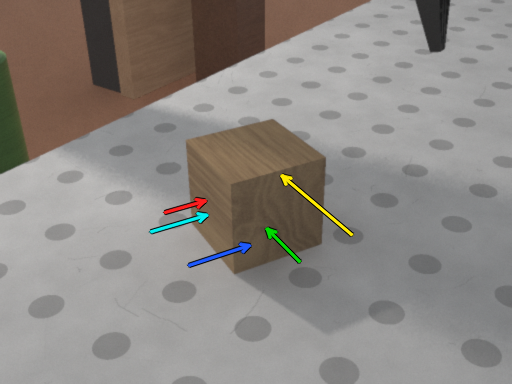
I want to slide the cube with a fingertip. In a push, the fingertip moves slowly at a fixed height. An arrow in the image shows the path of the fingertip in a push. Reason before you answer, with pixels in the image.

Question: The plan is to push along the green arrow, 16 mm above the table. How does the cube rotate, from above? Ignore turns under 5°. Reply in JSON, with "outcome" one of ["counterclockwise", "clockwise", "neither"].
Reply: Center of mass: [254, 192]
Path: [299, 261] to [267, 229]
Looking along the push, its line passes 2 mm left of the center of mass.
That leaves almost no lever to turn it.
Answer: {"outcome": "neither"}
